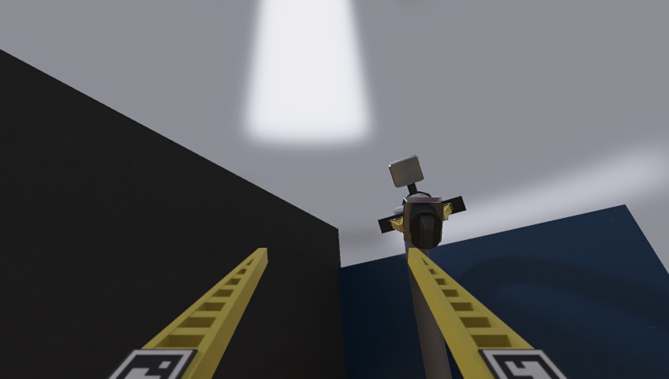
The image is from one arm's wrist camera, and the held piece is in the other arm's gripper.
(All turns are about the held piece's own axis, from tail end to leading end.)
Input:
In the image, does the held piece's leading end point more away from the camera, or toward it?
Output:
toward
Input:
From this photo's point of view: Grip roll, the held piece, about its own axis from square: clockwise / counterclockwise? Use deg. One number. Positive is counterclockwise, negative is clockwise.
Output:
-19.2
